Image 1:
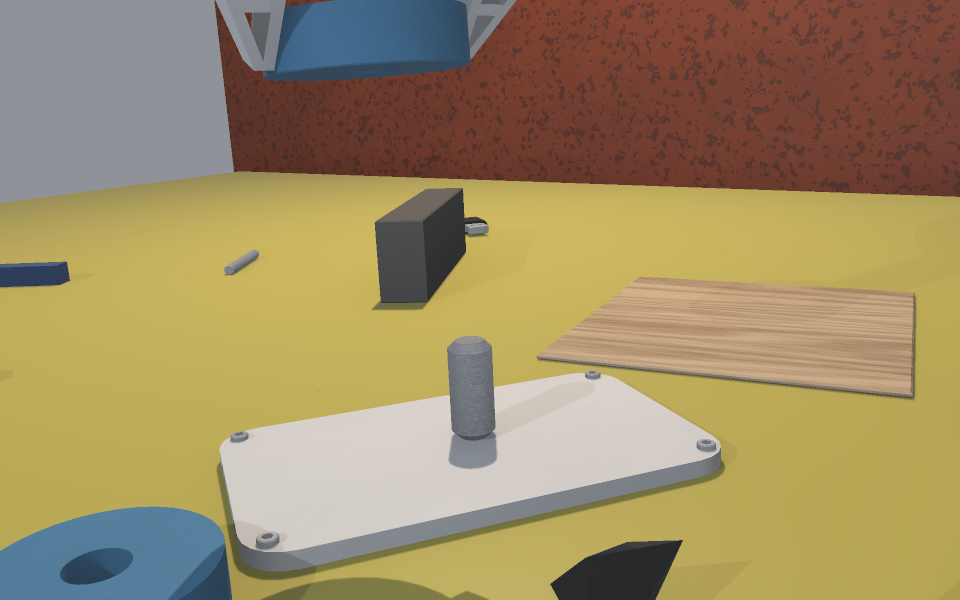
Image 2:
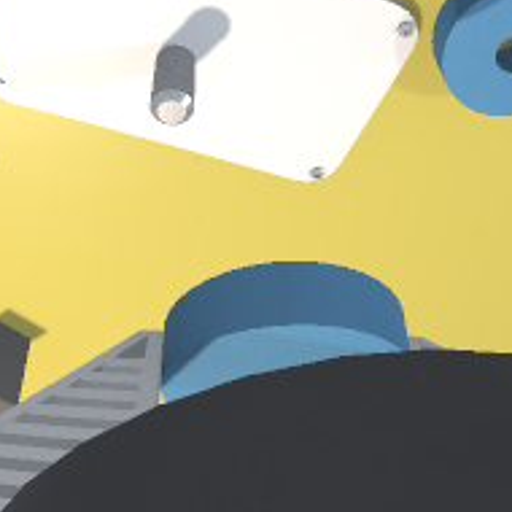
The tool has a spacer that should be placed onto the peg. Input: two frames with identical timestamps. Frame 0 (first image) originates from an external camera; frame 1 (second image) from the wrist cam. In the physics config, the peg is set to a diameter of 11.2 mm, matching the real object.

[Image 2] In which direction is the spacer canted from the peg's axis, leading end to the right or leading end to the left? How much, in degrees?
0°

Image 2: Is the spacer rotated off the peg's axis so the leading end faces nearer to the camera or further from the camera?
nearer
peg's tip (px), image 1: (469, 339)
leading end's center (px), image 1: (368, 71)
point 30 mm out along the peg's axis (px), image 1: (462, 219)
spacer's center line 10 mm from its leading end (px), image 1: (363, 22)
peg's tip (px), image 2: (171, 112)
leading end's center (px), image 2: (284, 332)
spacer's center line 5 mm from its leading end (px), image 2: (285, 356)
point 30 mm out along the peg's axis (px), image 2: (164, 196)
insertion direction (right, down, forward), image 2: [0.03, -0.72, 0.70]
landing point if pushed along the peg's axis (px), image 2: (266, 113)
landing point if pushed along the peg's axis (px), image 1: (390, 362)

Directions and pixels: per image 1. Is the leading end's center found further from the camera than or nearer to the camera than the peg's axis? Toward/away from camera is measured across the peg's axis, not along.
nearer

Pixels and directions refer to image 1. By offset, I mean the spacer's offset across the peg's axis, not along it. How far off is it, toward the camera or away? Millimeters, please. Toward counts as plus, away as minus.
+13.9 mm
